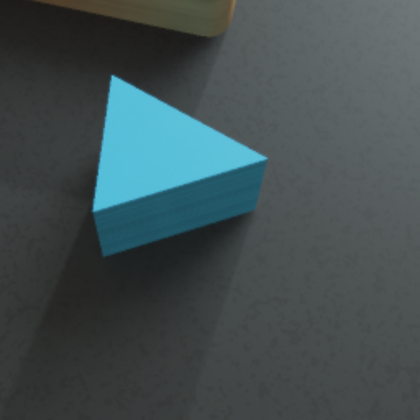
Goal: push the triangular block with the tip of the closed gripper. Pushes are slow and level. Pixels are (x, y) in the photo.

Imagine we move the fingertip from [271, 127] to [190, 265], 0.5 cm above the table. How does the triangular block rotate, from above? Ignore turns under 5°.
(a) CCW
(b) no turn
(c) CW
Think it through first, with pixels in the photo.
In the photo, it goes mostly down.
The center of mass is at [158, 175]. Projected to the push's height, it's at [159, 194].
The push's line passes right of the center of mass.
Pushing down, right of the center of mass, turns it clockwise.
Answer: c
